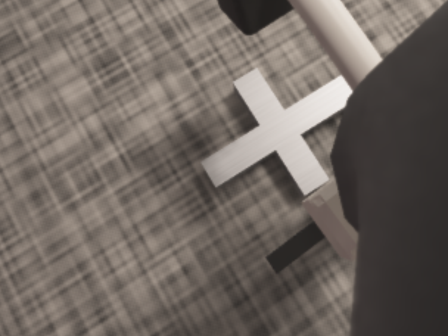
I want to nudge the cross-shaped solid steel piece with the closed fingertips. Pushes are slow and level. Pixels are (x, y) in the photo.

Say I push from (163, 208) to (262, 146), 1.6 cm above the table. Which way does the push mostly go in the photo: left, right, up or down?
right

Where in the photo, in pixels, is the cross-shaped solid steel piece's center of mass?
(279, 132)

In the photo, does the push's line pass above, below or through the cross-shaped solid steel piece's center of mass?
Through it

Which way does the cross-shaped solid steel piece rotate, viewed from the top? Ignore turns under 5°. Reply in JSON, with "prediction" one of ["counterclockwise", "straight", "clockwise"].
{"prediction": "straight"}
